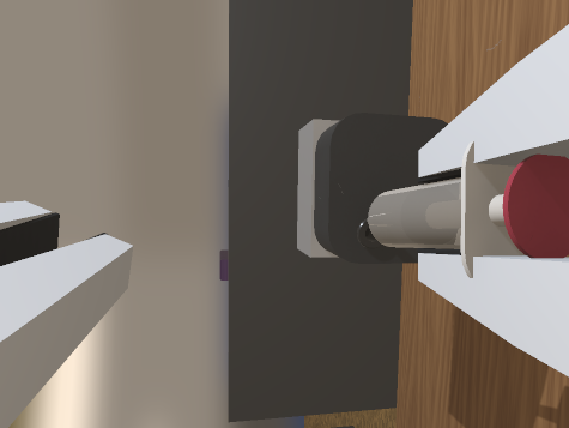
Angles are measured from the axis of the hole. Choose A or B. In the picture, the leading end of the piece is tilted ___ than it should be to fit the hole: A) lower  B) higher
A
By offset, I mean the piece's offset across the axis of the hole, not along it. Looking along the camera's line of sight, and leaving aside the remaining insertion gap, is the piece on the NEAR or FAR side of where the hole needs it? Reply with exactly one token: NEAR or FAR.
NEAR
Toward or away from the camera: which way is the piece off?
Toward the camera
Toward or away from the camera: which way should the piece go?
Away from the camera
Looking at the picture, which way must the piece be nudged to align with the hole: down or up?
Down
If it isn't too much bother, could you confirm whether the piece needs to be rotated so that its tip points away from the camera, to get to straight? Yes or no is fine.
Yes
